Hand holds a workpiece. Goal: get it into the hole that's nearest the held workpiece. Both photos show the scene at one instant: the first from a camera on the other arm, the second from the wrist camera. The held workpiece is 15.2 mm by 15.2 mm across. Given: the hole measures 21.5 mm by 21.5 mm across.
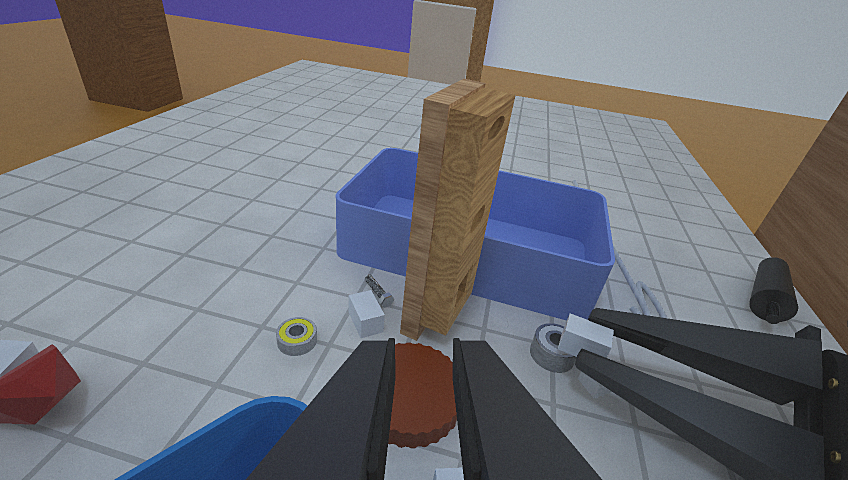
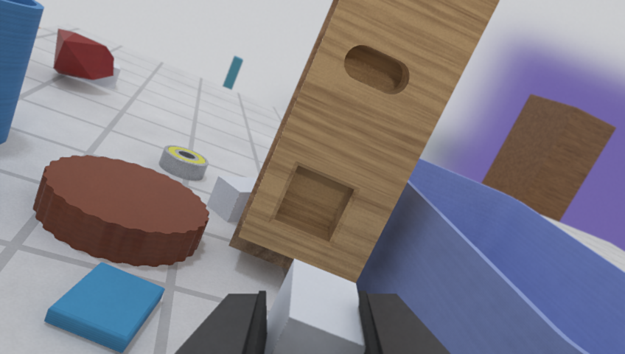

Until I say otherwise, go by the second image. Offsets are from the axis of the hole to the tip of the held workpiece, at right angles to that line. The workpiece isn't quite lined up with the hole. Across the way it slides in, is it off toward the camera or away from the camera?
away
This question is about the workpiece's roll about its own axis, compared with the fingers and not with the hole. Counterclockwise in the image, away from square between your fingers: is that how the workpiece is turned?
No
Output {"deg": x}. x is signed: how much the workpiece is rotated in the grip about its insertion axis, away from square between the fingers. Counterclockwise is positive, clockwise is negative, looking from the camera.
{"deg": -24}
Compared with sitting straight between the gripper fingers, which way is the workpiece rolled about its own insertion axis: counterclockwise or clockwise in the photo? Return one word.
clockwise
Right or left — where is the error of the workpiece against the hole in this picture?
Left
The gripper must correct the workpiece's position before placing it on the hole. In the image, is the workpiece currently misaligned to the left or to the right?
To the left
